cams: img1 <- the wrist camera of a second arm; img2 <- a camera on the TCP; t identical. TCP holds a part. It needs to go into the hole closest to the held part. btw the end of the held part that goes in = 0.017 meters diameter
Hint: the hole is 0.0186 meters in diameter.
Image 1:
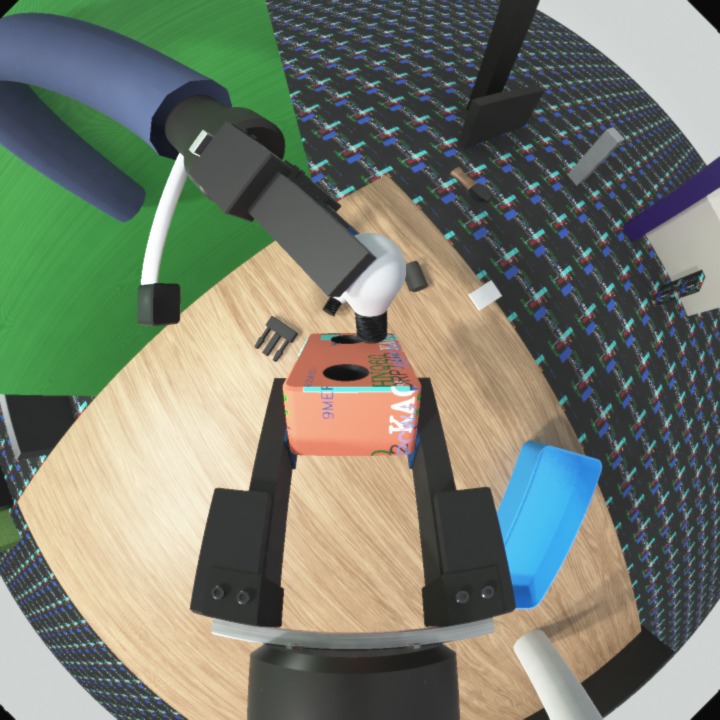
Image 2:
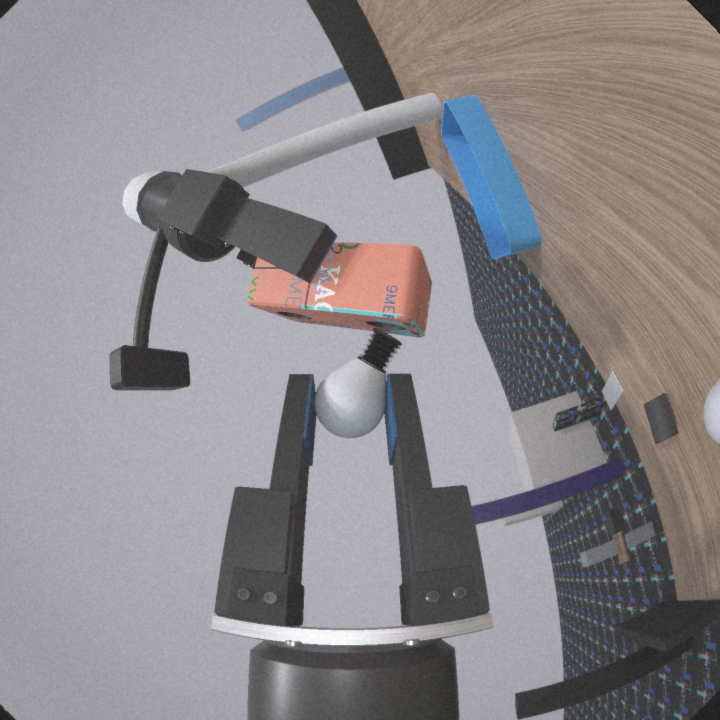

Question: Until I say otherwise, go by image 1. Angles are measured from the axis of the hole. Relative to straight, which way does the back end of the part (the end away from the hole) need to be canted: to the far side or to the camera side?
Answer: Far side

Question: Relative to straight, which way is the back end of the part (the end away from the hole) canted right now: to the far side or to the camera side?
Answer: Camera side

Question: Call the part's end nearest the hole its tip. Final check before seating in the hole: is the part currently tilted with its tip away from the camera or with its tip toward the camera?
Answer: It is tilted with its tip 20° away from the camera.

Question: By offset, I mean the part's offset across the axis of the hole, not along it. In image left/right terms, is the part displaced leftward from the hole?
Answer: No

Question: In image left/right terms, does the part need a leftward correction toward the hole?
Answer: Yes

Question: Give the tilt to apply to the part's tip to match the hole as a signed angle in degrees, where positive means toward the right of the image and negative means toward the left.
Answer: -4°

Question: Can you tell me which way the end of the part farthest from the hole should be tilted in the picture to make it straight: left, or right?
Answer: Right

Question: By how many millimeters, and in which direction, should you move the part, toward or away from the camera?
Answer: 1 mm away from the camera
